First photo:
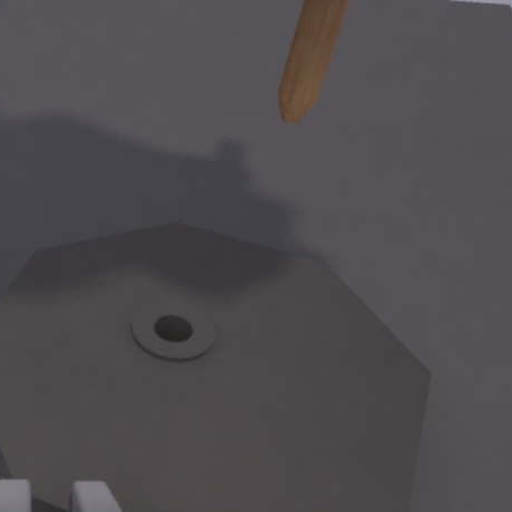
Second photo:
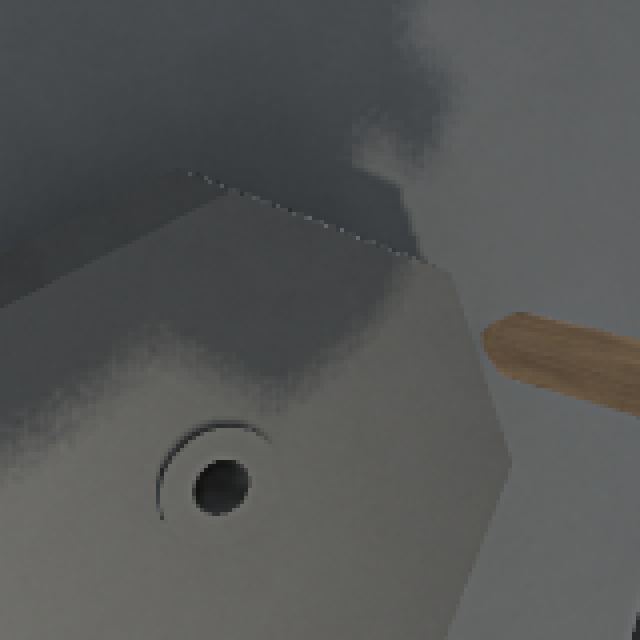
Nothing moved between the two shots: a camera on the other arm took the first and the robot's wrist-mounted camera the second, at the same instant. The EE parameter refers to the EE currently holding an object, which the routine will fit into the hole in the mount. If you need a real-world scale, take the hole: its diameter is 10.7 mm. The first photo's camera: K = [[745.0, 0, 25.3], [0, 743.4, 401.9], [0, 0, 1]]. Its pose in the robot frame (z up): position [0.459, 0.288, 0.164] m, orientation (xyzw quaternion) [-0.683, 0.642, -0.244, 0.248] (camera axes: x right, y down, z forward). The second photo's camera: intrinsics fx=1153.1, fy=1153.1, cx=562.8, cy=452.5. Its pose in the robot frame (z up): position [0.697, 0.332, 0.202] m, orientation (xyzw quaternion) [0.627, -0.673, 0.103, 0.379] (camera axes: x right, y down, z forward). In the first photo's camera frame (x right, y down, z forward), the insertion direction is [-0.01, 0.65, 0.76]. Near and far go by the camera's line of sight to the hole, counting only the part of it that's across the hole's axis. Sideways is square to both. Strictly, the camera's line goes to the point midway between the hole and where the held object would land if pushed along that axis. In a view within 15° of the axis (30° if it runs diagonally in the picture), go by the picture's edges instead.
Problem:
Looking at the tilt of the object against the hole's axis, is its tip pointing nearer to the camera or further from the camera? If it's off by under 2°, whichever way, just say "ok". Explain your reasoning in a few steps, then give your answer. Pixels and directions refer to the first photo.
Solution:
Tip at [290, 120]
20 mm back along its center line: [315, 38]
If it were straight, that would be at [314, 41]
The difference has a component of 3.7 px further from the camera
At about 1.74 px/mm, that's 3.7 / 1.74 = 2.1 mm
Its rear end leans asin(2.1 / 20) = 6° that way, so its tip points nearer to the camera
Answer: nearer
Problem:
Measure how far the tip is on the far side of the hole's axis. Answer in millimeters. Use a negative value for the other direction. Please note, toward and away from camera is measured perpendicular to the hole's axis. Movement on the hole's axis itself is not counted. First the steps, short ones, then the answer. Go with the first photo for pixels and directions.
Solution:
The first photo: tip at [290, 120], hole at [173, 328]
The second photo: tip at [492, 338], hole at [221, 487]
Let g be the gap along the axis, d the offset away from the first photo's camera, and s the offset to the right in the first photo
s ≈ 15.4 mm
In the first photo it looks 58.6 mm out along the axis: 0.74 g + 0.67 d - 0.03 s = 58.6
In the second photo it looks 15.5 mm out along the axis: 0.55 g - 0.45 d + 0.7 s = 15.5
Solving: g = 42.4 mm, d = 41.3 mm
Answer: 41.3
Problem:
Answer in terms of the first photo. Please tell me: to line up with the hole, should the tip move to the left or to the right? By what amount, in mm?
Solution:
left, 15.4 mm
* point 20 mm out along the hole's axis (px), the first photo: [186, 270]
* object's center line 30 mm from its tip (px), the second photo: [631, 375]
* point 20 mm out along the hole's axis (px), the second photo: [274, 530]
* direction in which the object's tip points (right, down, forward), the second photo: [-0.67, -0.24, 0.70]
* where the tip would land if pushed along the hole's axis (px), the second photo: [351, 275]
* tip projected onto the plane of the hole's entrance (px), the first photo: [250, 251]
